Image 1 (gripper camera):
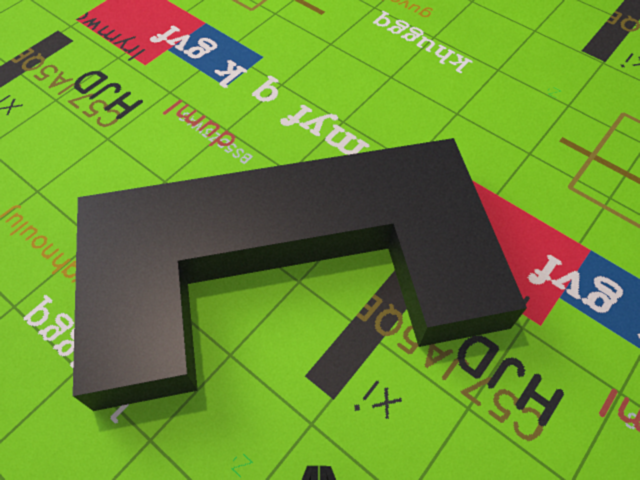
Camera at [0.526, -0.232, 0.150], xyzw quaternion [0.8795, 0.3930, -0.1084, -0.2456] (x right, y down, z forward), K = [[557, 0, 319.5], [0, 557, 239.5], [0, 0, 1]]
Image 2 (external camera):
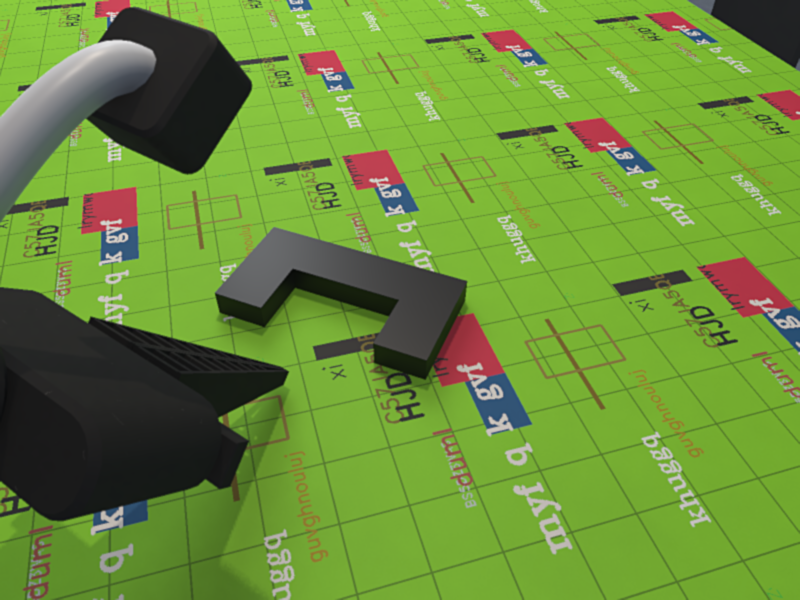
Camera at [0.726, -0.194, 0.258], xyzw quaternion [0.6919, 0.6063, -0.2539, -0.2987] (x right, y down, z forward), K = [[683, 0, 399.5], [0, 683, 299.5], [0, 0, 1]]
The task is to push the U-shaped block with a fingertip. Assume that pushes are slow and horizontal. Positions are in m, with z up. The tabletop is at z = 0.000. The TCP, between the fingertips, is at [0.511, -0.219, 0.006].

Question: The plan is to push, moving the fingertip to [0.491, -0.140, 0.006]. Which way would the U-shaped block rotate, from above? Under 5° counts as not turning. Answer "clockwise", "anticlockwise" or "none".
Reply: anticlockwise
